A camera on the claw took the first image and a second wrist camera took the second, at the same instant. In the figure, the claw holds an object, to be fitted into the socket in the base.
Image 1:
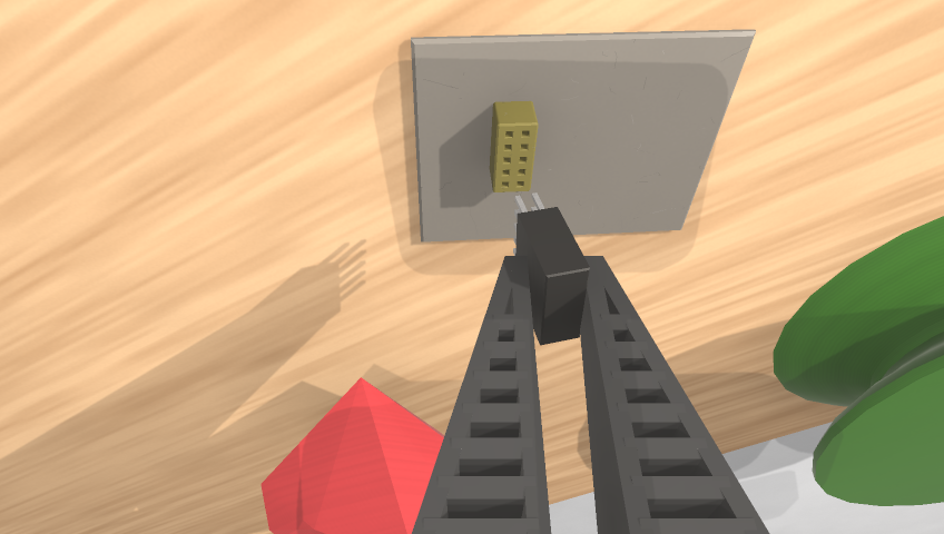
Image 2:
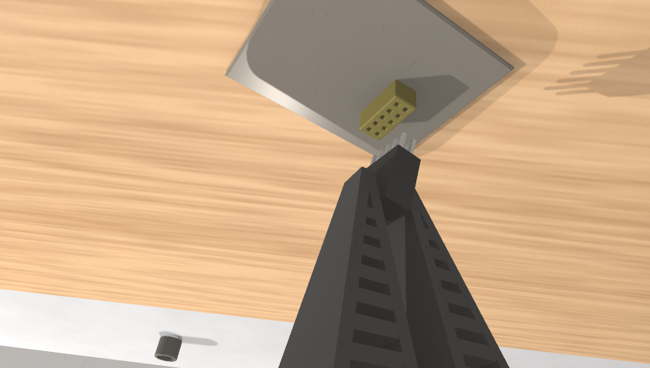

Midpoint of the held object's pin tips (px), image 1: (524, 223)
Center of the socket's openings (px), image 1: (514, 160)
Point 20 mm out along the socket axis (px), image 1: (527, 225)
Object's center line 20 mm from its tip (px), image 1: (555, 290)
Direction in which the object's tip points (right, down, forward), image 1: [-0.23, -0.67, 0.71]
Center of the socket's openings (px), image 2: (386, 120)
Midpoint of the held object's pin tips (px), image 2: (393, 148)
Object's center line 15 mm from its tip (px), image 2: (383, 187)
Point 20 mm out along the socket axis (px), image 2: (385, 167)
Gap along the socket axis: 0.015 m
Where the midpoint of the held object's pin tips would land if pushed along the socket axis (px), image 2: (394, 112)
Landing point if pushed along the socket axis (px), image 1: (514, 174)
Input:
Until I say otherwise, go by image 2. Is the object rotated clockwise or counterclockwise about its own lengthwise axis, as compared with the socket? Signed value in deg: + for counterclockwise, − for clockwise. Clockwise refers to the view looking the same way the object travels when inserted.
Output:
2
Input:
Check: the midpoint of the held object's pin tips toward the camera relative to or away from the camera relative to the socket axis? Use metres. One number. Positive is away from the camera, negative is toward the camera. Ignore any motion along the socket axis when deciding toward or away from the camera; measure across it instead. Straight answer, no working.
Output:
-0.003
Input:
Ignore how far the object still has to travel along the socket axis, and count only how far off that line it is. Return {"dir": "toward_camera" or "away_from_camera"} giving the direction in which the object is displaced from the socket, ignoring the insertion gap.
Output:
{"dir": "toward_camera"}
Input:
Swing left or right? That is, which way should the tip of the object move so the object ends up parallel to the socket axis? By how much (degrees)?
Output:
Left, 10°
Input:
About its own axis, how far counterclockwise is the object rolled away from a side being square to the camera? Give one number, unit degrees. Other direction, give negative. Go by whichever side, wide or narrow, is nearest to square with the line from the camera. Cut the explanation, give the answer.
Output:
-29
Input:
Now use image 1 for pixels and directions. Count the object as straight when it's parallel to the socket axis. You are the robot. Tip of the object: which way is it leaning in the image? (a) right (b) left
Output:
b
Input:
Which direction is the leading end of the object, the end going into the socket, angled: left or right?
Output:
left
